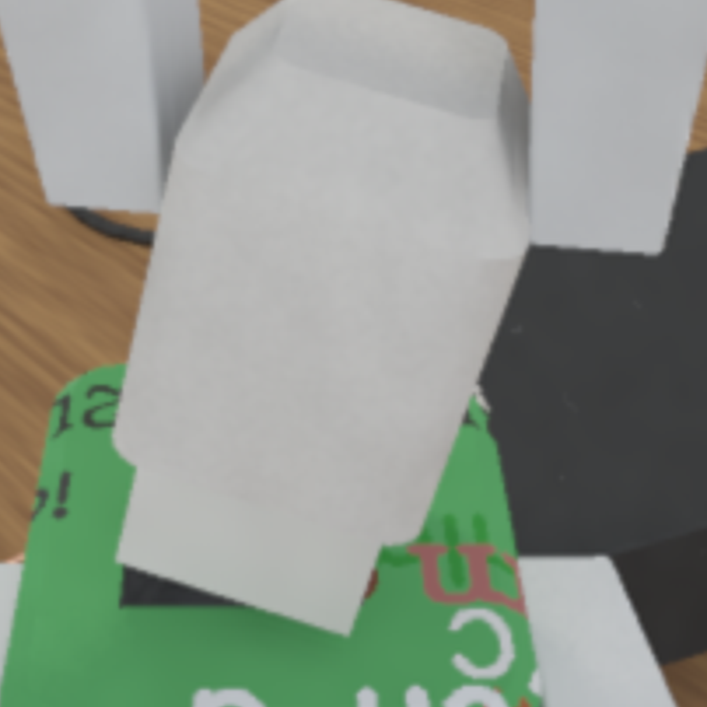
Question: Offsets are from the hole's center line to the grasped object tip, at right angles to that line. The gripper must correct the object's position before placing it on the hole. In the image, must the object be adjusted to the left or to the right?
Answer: To the left
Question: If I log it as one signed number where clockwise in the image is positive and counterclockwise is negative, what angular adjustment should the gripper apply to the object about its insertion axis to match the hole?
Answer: -13°
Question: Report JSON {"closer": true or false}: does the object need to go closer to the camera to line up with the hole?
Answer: {"closer": false}
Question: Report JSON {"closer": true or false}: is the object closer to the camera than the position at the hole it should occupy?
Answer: {"closer": true}
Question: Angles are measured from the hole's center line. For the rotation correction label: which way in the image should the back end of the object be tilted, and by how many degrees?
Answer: Left, 12°
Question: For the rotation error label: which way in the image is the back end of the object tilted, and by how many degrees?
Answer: Right, 12°
